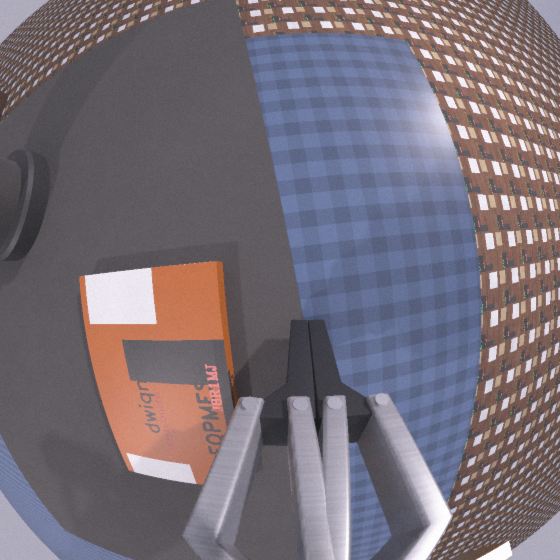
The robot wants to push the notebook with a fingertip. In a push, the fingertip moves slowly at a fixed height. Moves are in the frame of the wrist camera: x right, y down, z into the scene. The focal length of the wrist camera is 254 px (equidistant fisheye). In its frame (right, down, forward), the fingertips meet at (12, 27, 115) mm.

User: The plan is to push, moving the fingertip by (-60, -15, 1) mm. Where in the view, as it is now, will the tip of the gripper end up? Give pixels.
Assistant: (180, 304)

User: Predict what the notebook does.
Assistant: It slides, and turns counterclockwise by about 20° (seen from above).
